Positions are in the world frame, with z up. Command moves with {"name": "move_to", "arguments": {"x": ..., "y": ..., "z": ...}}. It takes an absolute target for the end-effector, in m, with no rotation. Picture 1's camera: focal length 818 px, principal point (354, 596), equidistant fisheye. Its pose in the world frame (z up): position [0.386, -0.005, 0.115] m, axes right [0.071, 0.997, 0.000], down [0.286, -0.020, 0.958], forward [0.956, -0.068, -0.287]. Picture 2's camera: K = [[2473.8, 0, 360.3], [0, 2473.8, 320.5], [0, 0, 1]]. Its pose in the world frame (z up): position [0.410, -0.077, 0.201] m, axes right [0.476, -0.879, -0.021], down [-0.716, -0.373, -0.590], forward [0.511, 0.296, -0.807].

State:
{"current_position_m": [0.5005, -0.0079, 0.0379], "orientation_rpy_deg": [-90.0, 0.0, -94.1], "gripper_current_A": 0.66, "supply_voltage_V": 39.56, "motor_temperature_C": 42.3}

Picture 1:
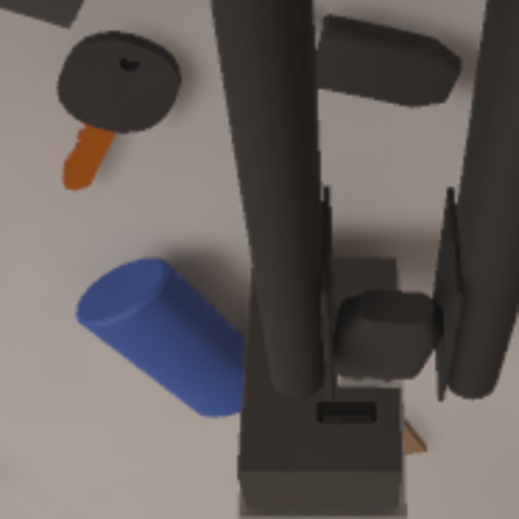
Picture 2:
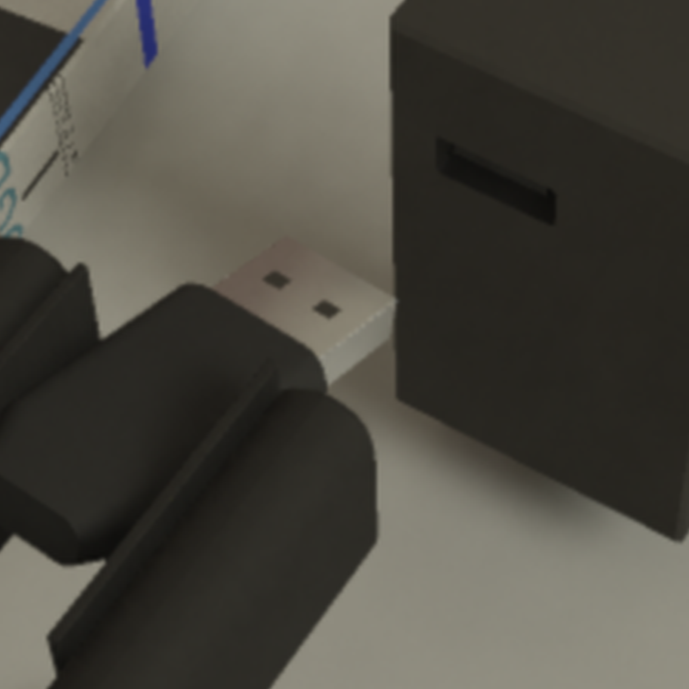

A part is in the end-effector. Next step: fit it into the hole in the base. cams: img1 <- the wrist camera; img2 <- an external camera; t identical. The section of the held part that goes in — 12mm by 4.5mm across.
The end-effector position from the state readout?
[0.5005, -0.0079, 0.0379]
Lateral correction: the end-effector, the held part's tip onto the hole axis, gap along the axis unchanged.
{"name": "move_to", "arguments": {"x": 0.5002, "y": -0.0124, "z": 0.0353}}
